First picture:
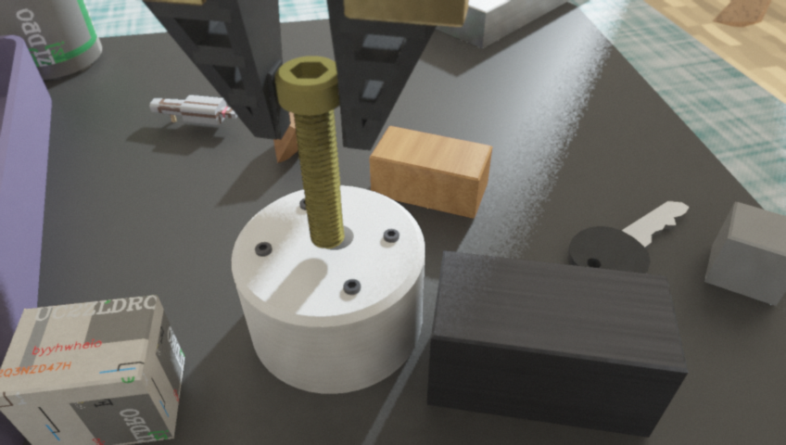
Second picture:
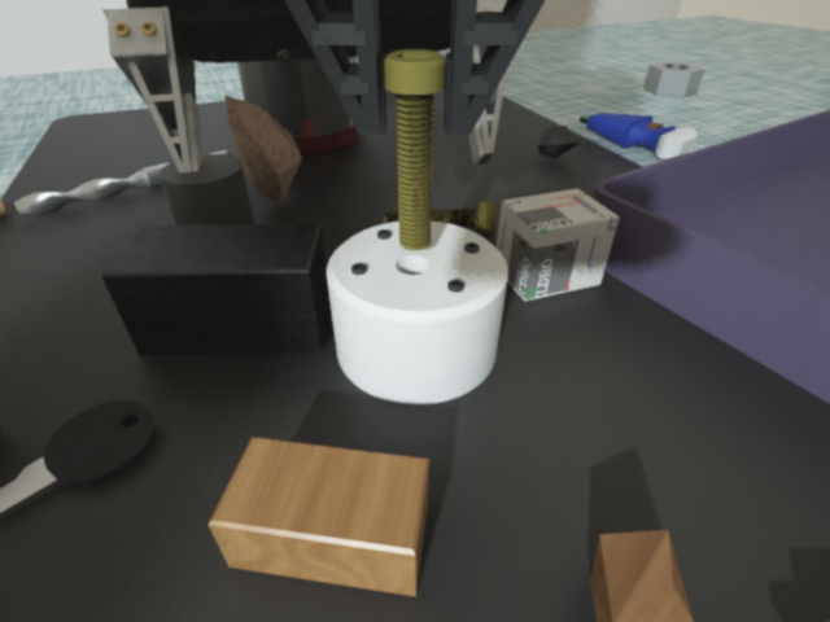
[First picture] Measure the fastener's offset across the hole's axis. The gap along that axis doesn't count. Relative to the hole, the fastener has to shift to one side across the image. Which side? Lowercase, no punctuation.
right

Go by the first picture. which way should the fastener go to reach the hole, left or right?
right

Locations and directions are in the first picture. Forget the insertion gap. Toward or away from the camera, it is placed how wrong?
Too much toward the camera
